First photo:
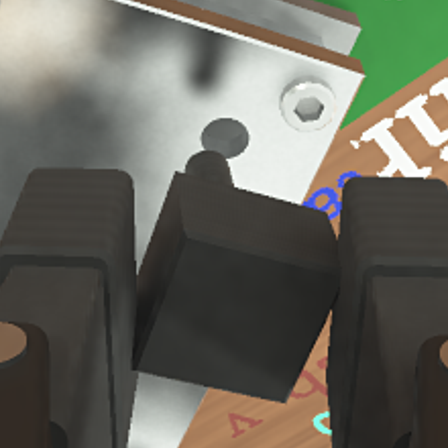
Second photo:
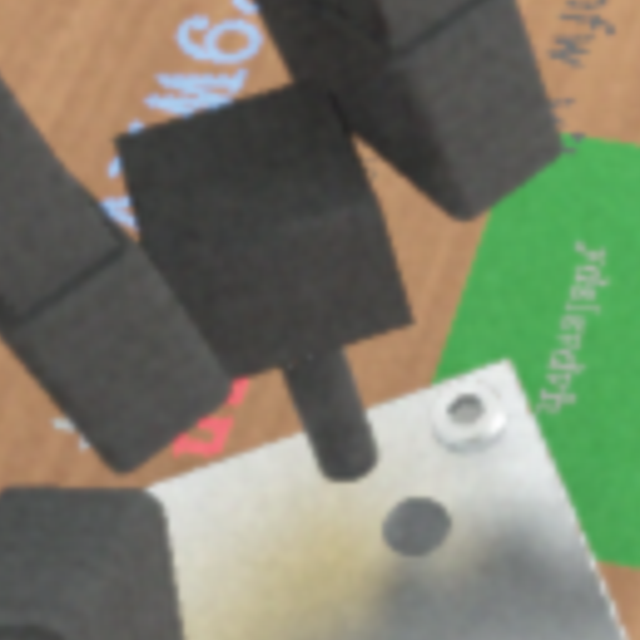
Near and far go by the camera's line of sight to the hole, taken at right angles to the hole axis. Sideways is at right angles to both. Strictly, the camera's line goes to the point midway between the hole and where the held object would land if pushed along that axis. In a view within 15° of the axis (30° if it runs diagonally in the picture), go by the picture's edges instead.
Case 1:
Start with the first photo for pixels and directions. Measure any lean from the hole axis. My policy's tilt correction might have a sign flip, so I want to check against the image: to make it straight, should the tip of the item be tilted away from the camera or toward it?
The tip should be tilted toward the camera.
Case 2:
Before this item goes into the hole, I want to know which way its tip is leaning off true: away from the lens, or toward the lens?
Away from the lens
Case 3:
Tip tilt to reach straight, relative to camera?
7° toward the camera.
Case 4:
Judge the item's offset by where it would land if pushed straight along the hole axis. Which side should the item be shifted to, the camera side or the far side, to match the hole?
The far side, 3 mm.
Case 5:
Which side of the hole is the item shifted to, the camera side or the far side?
The camera side, 3 mm.
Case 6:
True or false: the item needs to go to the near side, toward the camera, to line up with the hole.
False
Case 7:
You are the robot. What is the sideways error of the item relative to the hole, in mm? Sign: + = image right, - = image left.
-2 mm
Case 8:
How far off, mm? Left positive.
2 mm
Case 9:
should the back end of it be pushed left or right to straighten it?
left
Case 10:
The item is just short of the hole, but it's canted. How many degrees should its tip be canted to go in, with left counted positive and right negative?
-5°
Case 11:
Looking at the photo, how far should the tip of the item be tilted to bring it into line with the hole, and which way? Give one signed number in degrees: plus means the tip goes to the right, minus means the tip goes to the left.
5°
